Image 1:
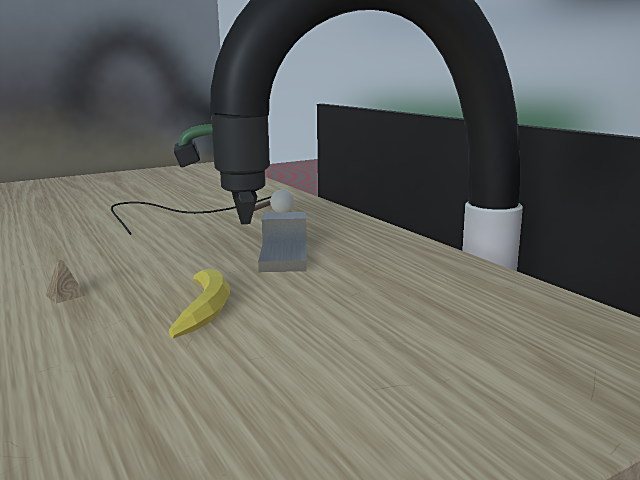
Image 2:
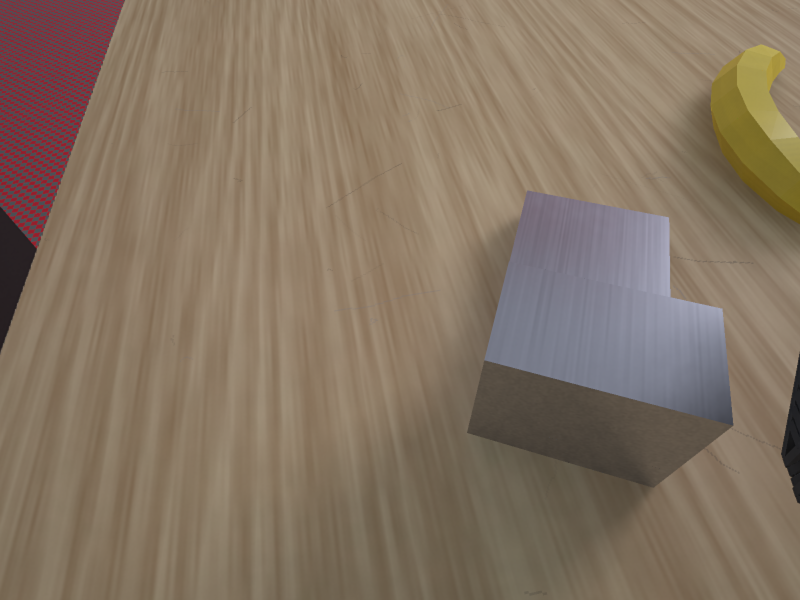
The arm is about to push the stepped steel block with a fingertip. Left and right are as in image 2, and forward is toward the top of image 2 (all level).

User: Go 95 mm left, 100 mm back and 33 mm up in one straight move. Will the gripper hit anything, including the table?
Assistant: No.
